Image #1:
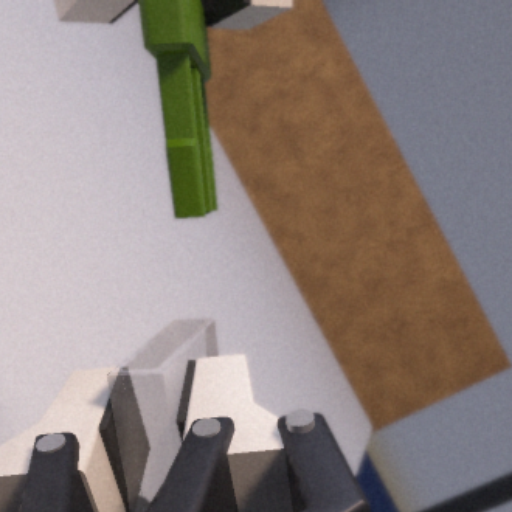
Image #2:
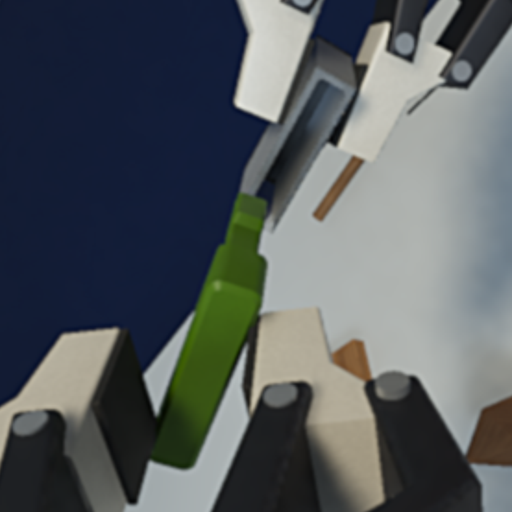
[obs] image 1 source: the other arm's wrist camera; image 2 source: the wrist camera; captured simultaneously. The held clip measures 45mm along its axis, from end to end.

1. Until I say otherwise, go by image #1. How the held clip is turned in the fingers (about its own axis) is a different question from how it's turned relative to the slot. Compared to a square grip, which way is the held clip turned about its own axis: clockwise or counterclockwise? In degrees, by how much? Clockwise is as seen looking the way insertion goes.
29 degrees clockwise
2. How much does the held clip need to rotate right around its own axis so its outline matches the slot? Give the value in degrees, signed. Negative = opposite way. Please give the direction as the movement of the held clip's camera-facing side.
-8
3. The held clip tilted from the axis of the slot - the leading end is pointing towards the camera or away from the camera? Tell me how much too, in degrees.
1 degree towards
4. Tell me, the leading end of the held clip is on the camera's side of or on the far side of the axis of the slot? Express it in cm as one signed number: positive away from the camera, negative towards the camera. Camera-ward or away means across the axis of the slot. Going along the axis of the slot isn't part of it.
1.85
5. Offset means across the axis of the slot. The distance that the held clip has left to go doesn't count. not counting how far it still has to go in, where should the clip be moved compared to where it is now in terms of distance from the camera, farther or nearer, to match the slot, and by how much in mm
nearer, 18.5 mm
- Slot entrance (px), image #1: (168, 341)
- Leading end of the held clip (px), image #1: (198, 214)
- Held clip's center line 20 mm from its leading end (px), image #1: (188, 118)
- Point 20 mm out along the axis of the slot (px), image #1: (154, 242)
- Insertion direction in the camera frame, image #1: [0.07, 0.95, 0.30]
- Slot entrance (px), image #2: (293, 155)
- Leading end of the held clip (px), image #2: (228, 262)
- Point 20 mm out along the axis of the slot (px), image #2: (290, 187)
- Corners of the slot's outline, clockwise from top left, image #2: (320, 76), (346, 92), (269, 226), (243, 213)
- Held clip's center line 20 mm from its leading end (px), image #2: (217, 310)
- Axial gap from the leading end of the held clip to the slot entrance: 2.37 cm
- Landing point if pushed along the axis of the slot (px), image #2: (238, 217)
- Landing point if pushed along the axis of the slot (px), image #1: (210, 317)
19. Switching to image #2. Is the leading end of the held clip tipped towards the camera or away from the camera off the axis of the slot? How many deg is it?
1 degree towards
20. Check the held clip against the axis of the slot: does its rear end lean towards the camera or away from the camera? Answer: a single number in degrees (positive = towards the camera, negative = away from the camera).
-1
